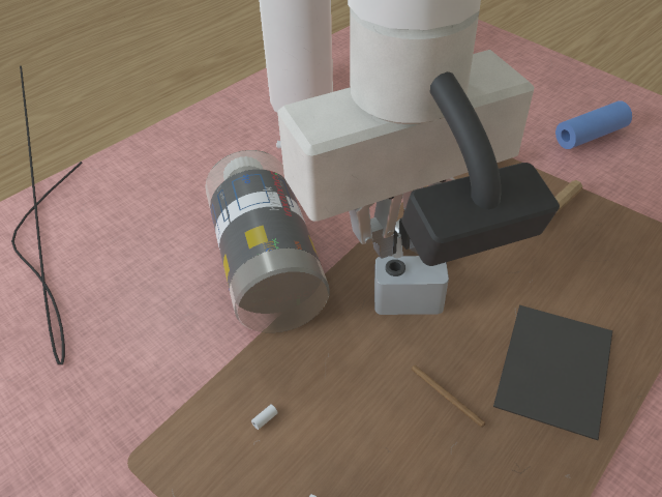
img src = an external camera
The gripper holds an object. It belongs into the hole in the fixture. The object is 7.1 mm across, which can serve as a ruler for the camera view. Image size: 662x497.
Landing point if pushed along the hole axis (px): (397, 262)
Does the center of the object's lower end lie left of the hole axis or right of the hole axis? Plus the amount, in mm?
0.8 mm right
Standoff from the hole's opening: 7.4 mm
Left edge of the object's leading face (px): (392, 255)
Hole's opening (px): (395, 266)
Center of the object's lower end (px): (397, 255)
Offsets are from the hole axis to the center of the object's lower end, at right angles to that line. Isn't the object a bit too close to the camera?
No
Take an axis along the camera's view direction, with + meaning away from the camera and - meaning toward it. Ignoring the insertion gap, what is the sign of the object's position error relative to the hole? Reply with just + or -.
+
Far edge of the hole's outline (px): (395, 261)
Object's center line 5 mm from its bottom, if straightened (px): (397, 249)
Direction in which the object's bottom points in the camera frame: [0.13, 0.80, 0.58]
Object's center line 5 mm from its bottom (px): (397, 249)
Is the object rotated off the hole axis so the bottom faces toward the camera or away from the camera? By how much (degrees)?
Can't tell exactly from this view: somewhere between 19° toward and 12° away. I'd look again from closer, or from another side.
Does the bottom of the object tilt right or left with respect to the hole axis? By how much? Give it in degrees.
8° right
